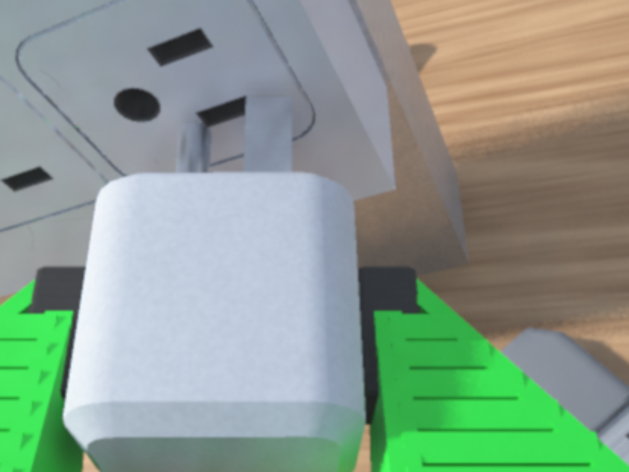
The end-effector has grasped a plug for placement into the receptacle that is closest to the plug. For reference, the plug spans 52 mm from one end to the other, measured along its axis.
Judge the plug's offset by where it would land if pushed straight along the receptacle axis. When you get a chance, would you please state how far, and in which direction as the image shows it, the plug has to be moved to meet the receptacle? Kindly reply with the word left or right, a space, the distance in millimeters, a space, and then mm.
left 9.4 mm

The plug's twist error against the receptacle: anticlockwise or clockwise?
The twist error is clockwise.

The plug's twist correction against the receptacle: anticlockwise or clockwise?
The twist correction is anticlockwise.

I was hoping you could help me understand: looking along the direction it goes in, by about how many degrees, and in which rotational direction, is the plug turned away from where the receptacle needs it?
24° clockwise

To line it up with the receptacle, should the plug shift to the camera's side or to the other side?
the camera's side
